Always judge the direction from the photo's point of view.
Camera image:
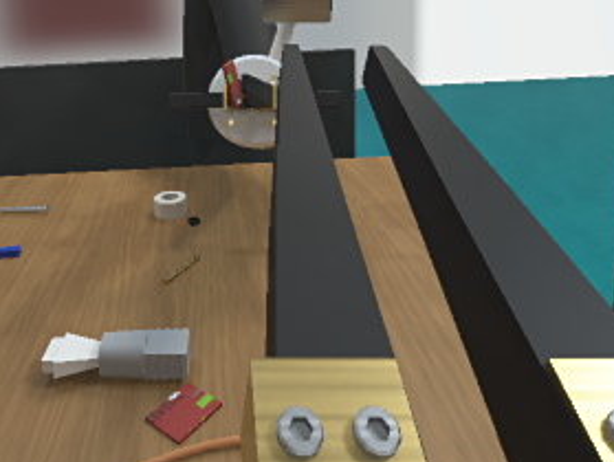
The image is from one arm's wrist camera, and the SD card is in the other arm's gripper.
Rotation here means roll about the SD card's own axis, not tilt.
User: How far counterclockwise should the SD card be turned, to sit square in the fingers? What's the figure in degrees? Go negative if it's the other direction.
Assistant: -14
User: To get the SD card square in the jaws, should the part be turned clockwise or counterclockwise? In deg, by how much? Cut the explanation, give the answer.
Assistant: clockwise, 14 deg
